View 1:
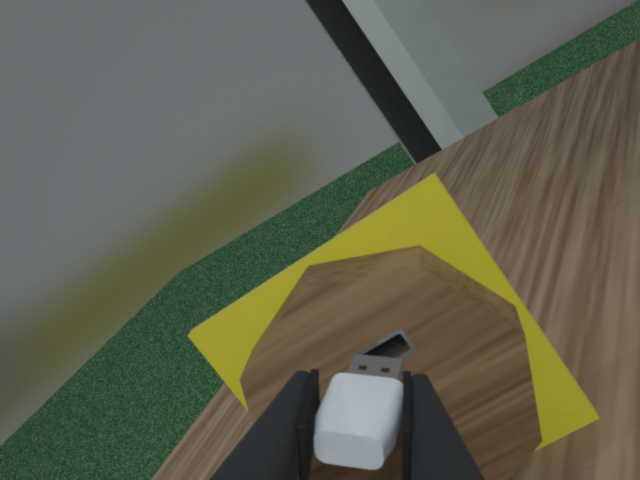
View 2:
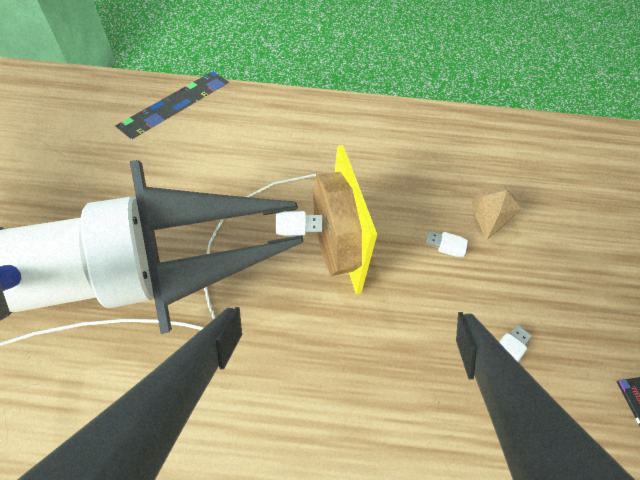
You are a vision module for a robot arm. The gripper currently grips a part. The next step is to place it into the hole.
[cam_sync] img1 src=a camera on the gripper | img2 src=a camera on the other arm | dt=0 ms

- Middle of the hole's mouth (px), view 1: [384, 353]
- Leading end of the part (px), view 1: [378, 363]
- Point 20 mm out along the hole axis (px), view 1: [381, 394]
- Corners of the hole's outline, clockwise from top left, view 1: [356, 358], [399, 332], [411, 349], [368, 374]
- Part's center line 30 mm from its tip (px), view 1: [350, 442]
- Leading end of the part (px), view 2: [322, 223]
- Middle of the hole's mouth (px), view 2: [327, 223]
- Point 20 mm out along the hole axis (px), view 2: [300, 228]
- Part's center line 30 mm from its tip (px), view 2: [279, 223]
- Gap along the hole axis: 4 mm
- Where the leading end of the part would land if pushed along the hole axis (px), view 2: [327, 222]
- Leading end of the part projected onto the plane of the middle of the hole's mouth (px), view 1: [379, 356]

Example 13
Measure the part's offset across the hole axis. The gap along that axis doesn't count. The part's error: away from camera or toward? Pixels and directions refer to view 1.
Away from the camera.

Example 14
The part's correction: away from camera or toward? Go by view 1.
Toward the camera.

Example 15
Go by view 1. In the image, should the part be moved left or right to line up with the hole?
Right

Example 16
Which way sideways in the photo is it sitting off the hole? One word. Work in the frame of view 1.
left

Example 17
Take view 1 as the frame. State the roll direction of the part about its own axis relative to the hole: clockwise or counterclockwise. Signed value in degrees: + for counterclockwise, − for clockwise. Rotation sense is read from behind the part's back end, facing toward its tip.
-34

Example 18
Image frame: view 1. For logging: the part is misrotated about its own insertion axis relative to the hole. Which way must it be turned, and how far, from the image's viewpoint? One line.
counterclockwise 34 degrees

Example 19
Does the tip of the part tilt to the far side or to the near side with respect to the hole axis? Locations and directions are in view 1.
Near side

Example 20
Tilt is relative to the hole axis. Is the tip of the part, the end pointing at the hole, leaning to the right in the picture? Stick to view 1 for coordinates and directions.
Yes

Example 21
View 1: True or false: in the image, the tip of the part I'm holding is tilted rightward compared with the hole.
True

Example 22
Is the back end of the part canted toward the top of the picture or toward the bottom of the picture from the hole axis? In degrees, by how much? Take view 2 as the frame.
Up, 9°

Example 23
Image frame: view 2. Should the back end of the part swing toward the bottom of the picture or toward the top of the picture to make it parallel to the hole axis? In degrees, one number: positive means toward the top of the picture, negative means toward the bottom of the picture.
-9

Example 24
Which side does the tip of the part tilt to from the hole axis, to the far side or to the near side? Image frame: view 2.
Near side

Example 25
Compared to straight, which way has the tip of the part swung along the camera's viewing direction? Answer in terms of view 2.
Toward the camera
